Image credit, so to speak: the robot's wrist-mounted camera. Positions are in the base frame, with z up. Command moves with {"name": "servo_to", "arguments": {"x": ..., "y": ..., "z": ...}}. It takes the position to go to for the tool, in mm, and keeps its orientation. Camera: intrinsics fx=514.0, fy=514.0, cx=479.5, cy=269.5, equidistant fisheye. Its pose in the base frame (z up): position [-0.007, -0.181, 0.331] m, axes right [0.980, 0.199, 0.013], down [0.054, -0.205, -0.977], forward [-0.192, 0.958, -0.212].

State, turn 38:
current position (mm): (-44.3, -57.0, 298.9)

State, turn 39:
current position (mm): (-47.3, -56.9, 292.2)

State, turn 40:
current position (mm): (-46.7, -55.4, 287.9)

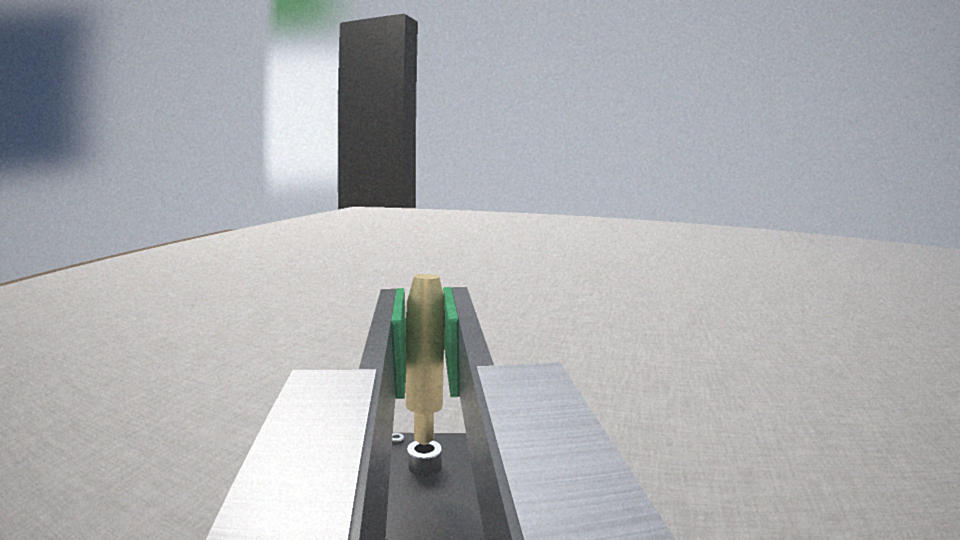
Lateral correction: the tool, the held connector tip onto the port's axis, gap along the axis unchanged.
{"name": "servo_to", "arguments": {"x": -48.8, "y": -48.9, "z": 287.9}}
